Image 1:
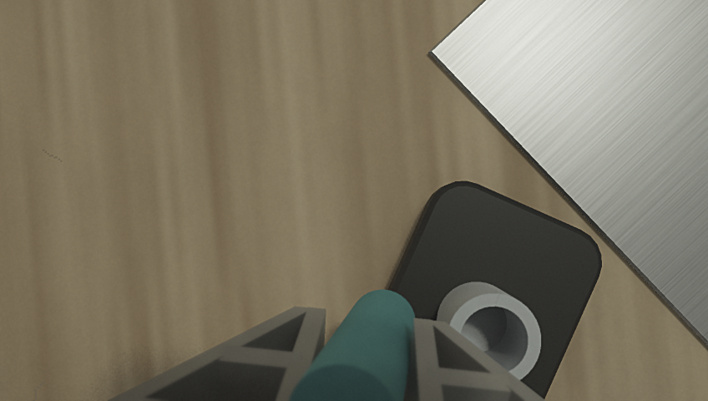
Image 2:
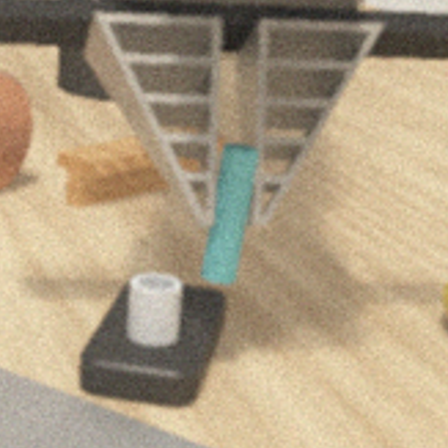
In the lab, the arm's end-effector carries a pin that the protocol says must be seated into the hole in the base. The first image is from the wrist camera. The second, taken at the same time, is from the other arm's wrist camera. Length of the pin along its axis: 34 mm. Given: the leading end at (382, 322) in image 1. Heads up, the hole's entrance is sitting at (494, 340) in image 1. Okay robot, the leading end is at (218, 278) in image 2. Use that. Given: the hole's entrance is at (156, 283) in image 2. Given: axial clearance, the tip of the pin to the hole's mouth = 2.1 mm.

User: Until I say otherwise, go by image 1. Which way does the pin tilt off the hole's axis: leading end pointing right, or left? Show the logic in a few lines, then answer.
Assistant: Leading end at (382, 322)
20 mm back along its center line: (363, 367)
If it were straight, that would be at (383, 358)
The difference has a component of 20.0 px left
At about 10.01 px/mm, that's 20.0 / 10.01 = 2.0 mm
Its tail end leans asin(2.0 / 20) = 6° that way, so its leading end points right
Answer: right
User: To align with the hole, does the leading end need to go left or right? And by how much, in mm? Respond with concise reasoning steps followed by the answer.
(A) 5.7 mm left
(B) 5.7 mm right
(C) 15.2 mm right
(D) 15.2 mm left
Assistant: Leading end at (382, 322), hole at (494, 340)
Gap along the axis ≈ 2.1 mm
Pushed straight in, it lands at (382, 319)
Its miss has a component of 111.4 px left
Scale that way ≈ 7.32 px/mm
Offset = 111.4 / 7.32 = 15.2 mm
Answer: C
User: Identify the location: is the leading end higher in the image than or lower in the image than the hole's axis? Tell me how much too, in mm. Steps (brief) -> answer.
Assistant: Leading end at (382, 322), hole at (494, 340)
Gap along the axis ≈ 2.1 mm
Pushed straight in, it lands at (382, 319)
Its miss has a component of 20.0 px up in the image
Scale that way ≈ 7.33 px/mm
Offset = 20.0 / 7.33 = 2.7 mm
Answer: higher, 2.7 mm
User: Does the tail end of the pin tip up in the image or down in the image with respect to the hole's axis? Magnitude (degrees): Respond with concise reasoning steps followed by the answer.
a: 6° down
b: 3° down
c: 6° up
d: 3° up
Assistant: Leading end at (382, 322)
20 mm back along its center line: (363, 367)
If it were straight, that would be at (383, 358)
The difference has a component of 9.5 px down in the image
At about 10.07 px/mm, that's 9.5 / 10.07 = 0.9 mm
Its tail end leans asin(0.9 / 20) = 3° that way, so its leading end points up in the image
Answer: b
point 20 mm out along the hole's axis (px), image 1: (532, 381)
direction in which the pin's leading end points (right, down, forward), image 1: [0.13, -0.03, 0.99]
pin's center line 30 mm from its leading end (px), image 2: (238, 161)
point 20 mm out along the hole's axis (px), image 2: (161, 207)
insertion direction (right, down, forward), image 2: [-0.05, 0.93, 0.37]
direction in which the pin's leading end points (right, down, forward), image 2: [-0.14, 0.94, 0.30]
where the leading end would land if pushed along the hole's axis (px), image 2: (217, 285)
